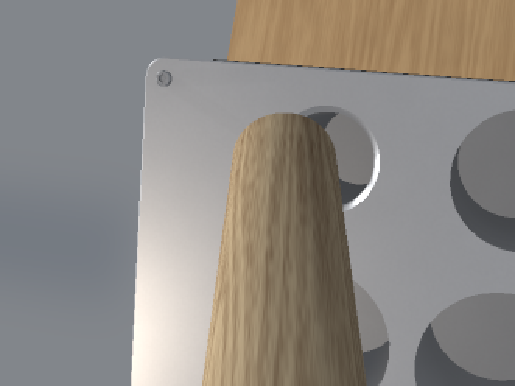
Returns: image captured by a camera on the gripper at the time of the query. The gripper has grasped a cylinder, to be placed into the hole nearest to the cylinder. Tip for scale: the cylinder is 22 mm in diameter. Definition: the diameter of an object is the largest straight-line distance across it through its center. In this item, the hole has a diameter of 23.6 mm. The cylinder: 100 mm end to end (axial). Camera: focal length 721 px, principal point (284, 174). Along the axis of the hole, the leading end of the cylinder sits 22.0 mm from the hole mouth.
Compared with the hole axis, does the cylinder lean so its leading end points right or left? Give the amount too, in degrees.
14° left
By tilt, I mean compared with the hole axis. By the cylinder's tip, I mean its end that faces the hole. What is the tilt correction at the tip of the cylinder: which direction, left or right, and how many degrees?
Right, 14°
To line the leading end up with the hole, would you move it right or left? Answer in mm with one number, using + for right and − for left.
+4
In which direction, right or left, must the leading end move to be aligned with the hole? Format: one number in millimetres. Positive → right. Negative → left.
+4
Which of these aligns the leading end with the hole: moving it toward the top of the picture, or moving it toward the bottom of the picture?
down
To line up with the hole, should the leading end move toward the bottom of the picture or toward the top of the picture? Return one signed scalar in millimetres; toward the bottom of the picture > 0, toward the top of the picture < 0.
+3
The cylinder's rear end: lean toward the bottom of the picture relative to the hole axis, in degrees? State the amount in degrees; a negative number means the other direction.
+23
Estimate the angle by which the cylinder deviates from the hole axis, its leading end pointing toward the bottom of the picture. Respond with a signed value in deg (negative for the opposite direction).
-23
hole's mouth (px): (325, 160)
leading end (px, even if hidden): (284, 156)
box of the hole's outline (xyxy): [279, 111, 373, 208]
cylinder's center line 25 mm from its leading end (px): (284, 219)
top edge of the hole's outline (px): (325, 111)
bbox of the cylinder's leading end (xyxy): [239, 116, 329, 195]
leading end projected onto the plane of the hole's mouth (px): (308, 148)
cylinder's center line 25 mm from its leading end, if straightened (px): (247, 168)
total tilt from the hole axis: 27°
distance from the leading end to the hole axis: 5 mm
